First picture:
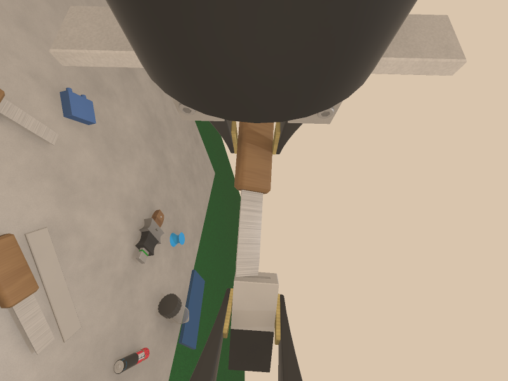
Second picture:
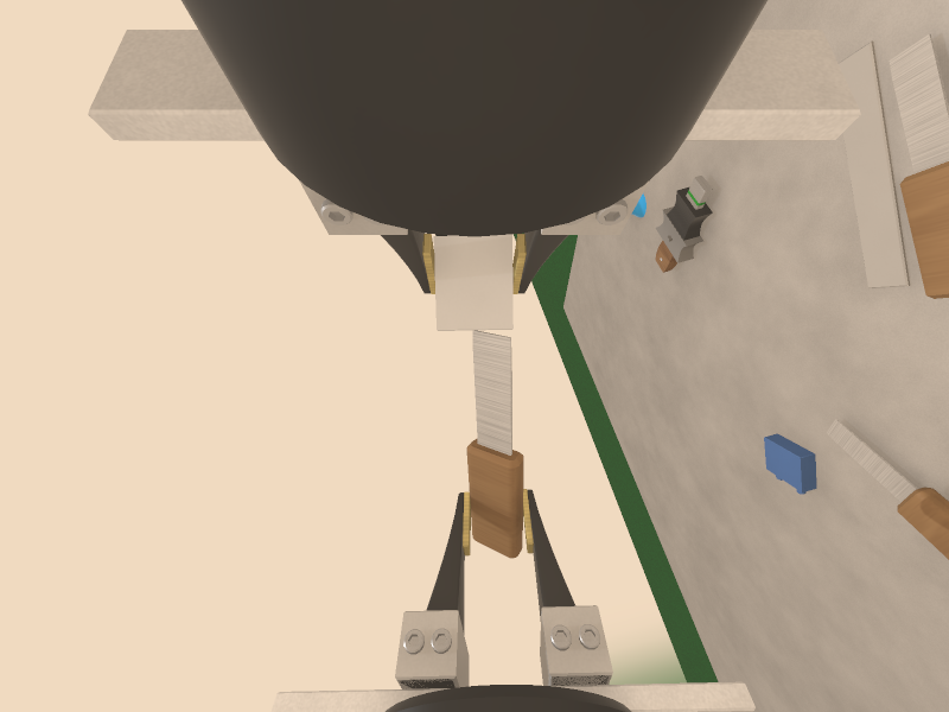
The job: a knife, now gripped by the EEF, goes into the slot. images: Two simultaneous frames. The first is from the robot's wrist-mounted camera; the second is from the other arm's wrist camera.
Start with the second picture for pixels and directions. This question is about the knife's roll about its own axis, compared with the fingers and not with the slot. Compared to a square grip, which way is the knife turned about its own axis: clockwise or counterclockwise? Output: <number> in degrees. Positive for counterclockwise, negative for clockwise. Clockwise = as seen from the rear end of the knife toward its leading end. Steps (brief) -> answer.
Across its leading end, its midline runs from x=473, y=330 to x=510, y=337
Square in the fingers, that would run from x=470, y=334 to x=513, y=333
So it's rolled about 31° counterclockwise
Answer: +31
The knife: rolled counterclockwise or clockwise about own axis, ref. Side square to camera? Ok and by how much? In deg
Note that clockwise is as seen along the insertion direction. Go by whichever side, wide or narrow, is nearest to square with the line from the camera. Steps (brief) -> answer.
Across its leading end, its midline runs from x=473, y=330 to x=510, y=337
Square to the camera, that would run from x=470, y=334 to x=513, y=333
So it's rolled about 30° counterclockwise
Answer: Counterclockwise, 30°
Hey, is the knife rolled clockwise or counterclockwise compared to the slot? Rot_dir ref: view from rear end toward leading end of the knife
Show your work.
Across its leading end, its midline runs from x=473, y=330 to x=510, y=337
Matched to the slot, that would run from x=470, y=334 to x=513, y=333
So it's rolled about 30° counterclockwise
Answer: Counterclockwise
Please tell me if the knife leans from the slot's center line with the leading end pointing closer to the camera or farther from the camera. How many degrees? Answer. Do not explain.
Closer, 20°
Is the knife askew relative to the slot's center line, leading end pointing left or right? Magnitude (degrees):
Left, 1°
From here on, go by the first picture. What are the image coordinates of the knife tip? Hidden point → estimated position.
x=247, y=276
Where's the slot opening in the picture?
x=256, y=276
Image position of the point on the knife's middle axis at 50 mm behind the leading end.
x=252, y=191
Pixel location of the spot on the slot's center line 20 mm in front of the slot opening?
x=259, y=245
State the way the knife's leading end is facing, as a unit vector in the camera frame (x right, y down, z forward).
[-0.06, 0.98, -0.18]
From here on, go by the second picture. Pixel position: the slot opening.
x=475, y=329
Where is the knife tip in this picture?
x=491, y=333
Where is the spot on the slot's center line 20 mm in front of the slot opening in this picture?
x=476, y=386
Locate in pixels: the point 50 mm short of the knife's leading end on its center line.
x=494, y=448
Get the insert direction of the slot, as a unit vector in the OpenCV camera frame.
[-0.02, -0.99, -0.11]
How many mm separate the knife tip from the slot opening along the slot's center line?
1.4 mm
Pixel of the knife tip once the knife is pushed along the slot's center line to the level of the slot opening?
x=491, y=329
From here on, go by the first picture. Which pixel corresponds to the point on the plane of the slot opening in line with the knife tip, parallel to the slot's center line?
x=246, y=278
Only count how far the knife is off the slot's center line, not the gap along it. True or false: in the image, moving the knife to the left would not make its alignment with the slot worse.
False
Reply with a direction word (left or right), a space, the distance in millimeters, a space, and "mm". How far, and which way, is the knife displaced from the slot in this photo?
left 5.5 mm
